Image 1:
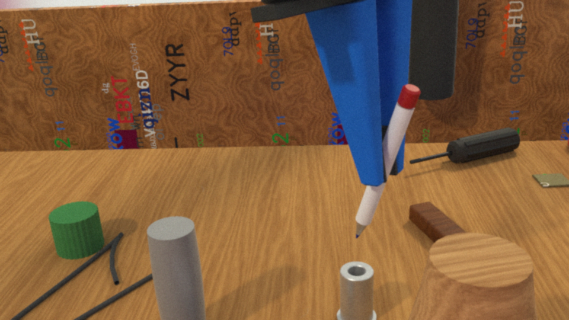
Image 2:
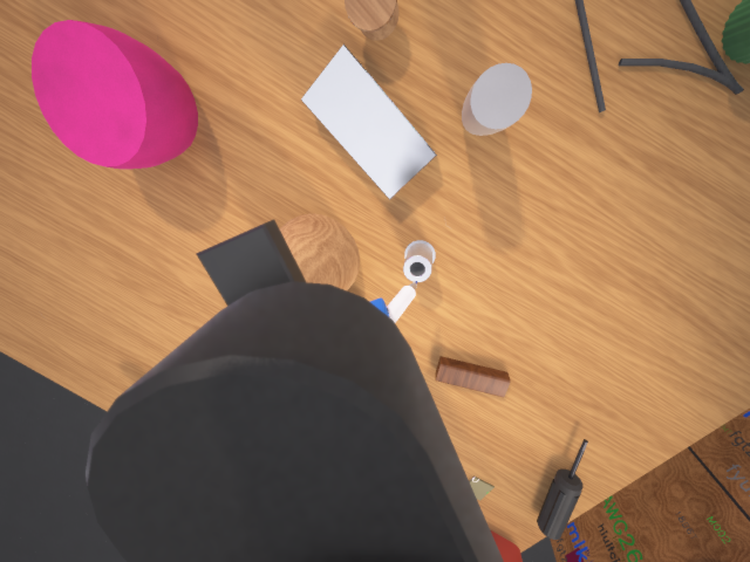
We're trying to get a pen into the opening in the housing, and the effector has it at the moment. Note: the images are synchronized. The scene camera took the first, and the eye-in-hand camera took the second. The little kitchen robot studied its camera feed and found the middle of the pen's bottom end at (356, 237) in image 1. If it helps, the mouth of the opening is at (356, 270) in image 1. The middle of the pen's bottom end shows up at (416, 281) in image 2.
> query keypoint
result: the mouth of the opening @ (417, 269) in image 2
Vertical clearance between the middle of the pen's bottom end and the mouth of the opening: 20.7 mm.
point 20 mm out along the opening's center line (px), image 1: (356, 240)
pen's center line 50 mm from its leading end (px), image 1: (383, 166)
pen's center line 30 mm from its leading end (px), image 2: (397, 306)
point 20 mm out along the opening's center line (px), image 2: (415, 280)
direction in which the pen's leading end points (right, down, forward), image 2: [0.46, -0.45, 0.77]
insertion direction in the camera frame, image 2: [0.18, -0.37, 0.91]
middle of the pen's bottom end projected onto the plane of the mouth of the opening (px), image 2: (418, 270)
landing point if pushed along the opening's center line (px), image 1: (356, 269)
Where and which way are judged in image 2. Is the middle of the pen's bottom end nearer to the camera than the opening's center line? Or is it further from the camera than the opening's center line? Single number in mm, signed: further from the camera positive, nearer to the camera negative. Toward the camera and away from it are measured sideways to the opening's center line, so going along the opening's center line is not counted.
0.3
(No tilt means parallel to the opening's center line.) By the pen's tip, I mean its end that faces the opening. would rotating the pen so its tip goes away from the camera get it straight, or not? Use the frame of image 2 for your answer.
yes
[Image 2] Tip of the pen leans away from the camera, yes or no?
No
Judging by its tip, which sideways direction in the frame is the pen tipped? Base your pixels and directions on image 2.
Right
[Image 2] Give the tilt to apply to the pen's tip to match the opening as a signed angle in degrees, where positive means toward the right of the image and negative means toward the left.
-16°
